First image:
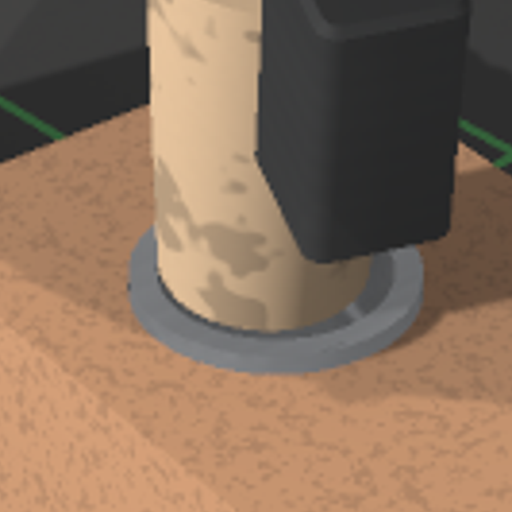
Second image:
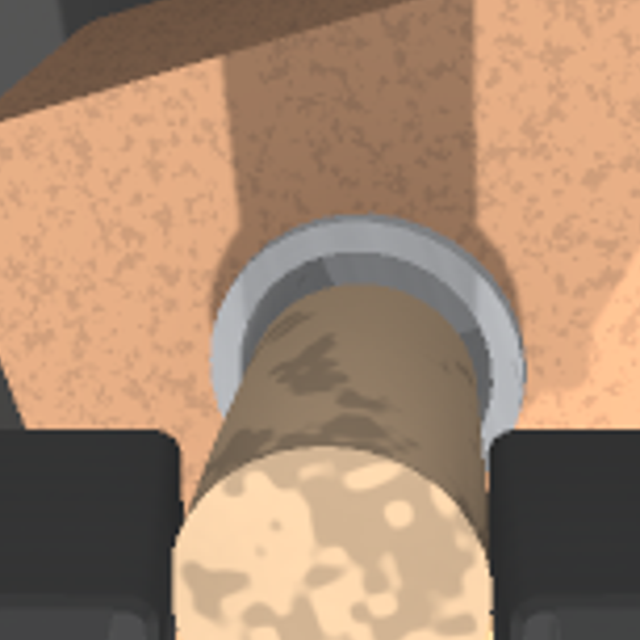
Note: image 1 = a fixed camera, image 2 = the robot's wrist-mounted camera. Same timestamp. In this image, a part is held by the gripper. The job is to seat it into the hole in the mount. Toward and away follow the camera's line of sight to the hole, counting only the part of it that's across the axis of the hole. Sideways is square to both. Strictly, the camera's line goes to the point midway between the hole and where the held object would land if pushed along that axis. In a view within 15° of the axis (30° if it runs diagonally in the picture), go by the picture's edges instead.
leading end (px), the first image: [264, 260]
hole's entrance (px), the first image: [275, 269]
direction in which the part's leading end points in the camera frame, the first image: [-0.03, 0.77, 0.63]
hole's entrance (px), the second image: [365, 373]
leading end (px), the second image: [362, 391]
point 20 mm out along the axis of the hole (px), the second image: [291, 541]
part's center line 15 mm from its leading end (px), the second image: [341, 517]
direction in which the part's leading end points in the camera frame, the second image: [0.08, -0.35, 0.93]
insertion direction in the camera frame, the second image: [0.18, -0.34, 0.92]
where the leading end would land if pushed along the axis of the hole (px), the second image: [364, 385]
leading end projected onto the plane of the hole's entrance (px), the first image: [263, 271]
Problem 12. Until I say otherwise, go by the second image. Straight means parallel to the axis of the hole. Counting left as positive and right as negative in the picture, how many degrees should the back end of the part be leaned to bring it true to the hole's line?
6°
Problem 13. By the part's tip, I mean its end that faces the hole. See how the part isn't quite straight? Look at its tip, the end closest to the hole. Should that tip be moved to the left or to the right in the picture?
Right
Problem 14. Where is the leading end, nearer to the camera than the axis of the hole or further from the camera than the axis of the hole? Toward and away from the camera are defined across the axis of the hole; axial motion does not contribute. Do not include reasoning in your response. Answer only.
further
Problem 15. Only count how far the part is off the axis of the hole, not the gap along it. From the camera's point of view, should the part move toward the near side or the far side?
Toward the near side.
